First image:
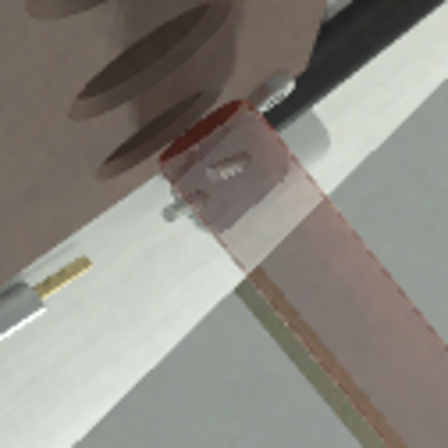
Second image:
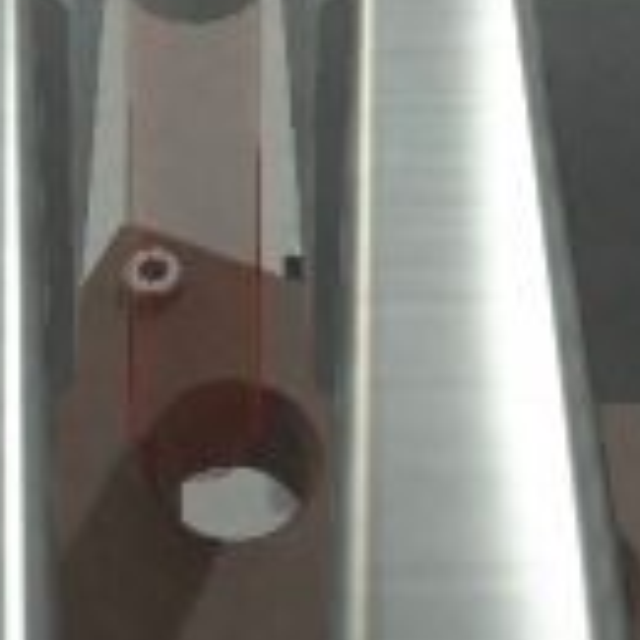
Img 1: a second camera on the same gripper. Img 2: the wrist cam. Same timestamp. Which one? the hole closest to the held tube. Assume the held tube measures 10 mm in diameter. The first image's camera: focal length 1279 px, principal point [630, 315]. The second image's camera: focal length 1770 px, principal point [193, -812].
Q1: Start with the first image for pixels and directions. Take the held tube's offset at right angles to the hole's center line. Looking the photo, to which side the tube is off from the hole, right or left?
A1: Right
